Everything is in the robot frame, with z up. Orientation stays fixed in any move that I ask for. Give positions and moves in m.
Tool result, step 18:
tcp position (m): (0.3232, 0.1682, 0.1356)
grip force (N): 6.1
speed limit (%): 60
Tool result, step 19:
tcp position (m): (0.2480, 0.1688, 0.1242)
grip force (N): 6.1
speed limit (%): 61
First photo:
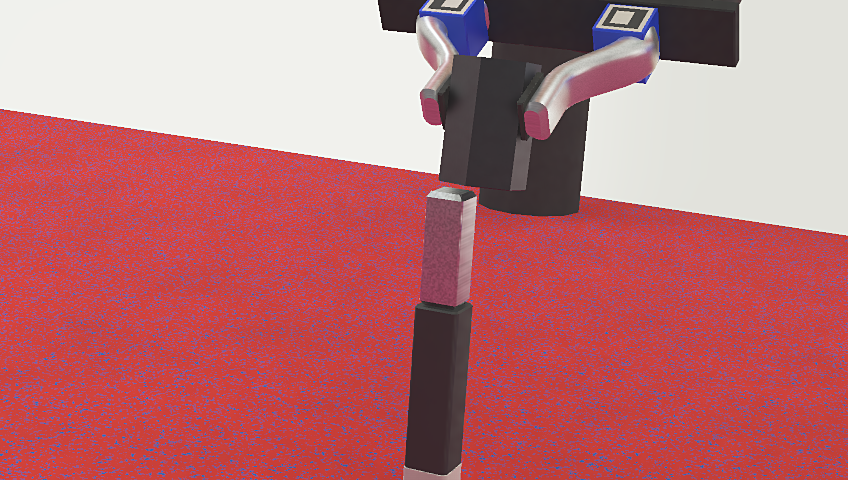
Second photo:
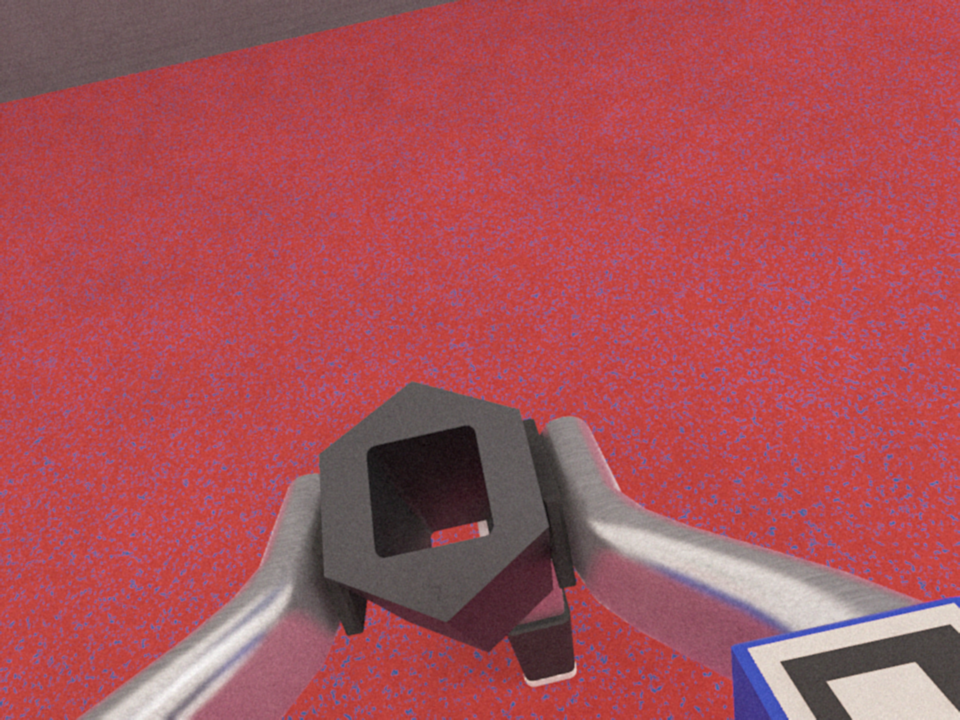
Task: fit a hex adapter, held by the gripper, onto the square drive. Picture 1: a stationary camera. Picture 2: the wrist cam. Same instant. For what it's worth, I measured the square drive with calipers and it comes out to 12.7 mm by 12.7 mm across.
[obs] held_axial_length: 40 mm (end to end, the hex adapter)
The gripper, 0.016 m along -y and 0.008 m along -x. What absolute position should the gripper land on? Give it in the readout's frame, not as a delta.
(0.2400, 0.1528, 0.1242)

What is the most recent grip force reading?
6.1 N

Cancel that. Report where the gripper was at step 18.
(0.3232, 0.1682, 0.1356)
